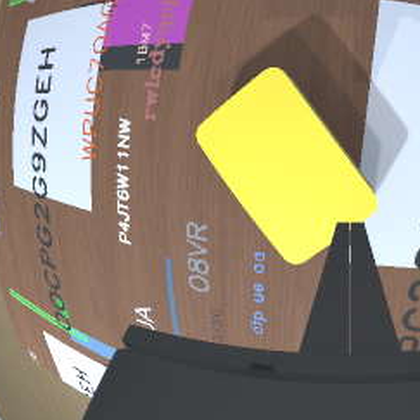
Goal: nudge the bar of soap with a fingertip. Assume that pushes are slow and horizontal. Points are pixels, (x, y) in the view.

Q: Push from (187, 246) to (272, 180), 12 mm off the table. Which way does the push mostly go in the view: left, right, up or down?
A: right

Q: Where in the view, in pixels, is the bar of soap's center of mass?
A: (287, 165)

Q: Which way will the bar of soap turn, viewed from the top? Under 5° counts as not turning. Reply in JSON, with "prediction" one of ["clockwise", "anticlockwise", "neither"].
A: {"prediction": "neither"}
